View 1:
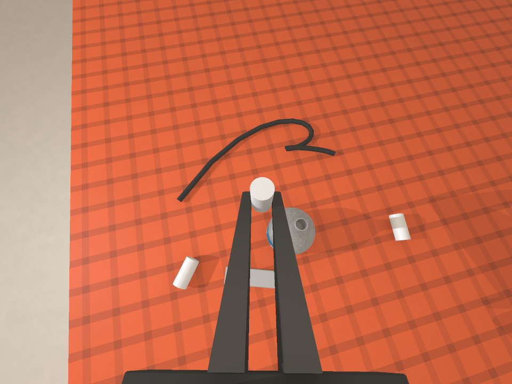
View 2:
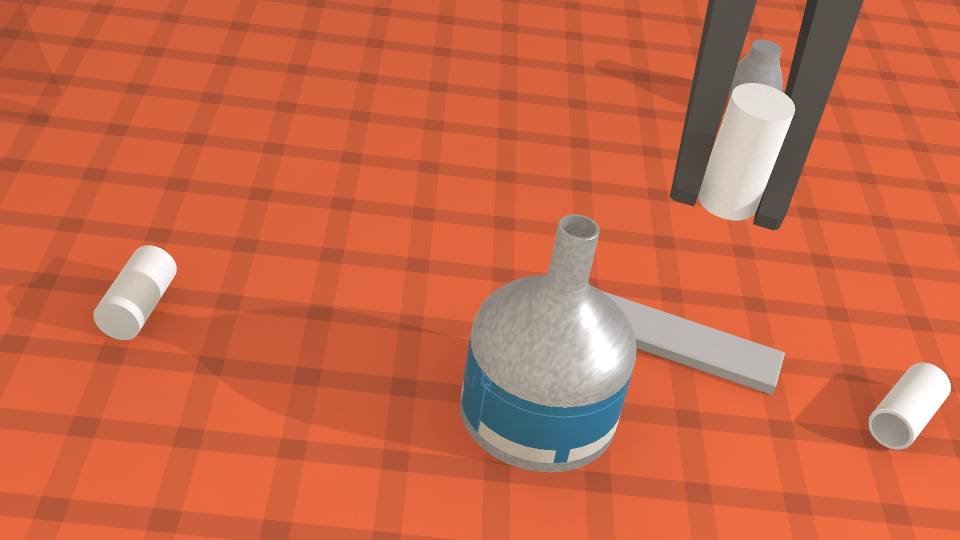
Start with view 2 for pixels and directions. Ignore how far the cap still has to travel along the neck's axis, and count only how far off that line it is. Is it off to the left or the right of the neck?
right
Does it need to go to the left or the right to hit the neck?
left
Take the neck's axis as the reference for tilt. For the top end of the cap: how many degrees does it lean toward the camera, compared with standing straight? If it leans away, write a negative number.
+2°
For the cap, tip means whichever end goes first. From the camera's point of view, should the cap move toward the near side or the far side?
Toward the far side.
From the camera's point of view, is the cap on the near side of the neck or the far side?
The near side.
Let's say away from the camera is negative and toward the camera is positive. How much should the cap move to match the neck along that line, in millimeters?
-12 mm
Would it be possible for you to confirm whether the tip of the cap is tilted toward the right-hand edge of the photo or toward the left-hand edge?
It is tilted toward the left-hand edge.
